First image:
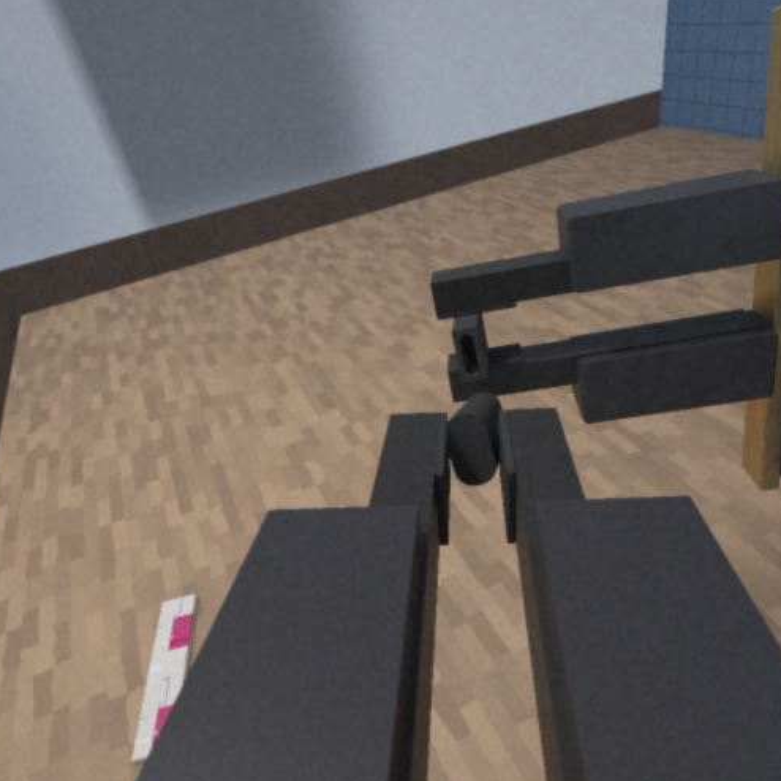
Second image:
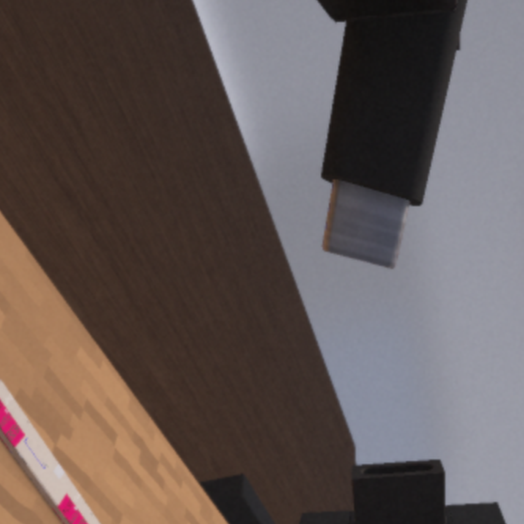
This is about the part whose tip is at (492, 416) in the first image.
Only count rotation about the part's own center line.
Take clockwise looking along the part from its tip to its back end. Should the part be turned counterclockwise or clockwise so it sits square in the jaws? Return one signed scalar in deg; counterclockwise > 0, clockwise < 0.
+13.5

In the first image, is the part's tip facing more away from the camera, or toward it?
Away
